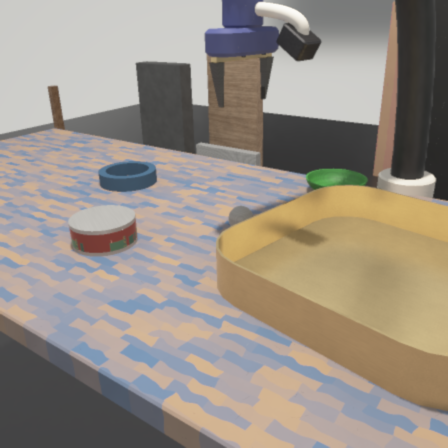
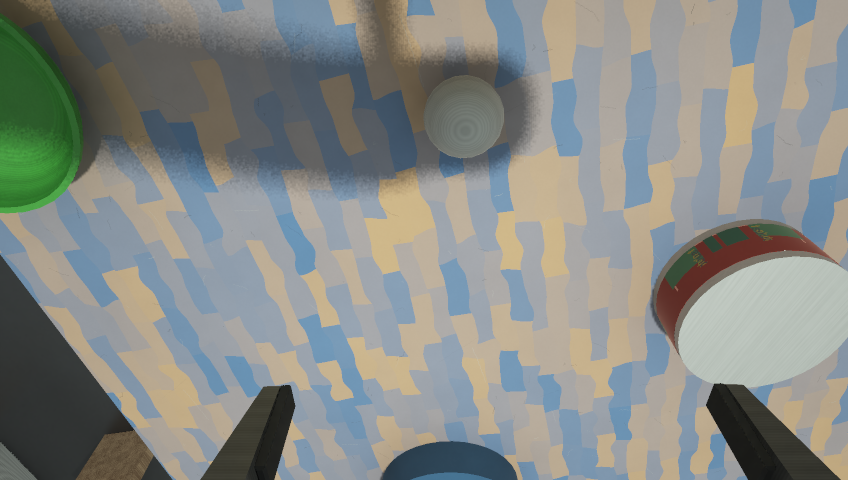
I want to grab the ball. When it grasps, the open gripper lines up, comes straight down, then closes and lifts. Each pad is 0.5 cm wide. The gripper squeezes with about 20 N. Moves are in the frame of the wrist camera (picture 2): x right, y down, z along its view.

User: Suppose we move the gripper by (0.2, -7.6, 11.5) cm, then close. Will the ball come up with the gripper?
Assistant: No

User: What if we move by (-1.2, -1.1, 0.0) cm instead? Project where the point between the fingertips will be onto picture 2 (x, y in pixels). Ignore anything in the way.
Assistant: (428, 330)

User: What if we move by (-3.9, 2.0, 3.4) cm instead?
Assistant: (308, 436)

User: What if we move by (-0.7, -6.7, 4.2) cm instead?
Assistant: (446, 74)
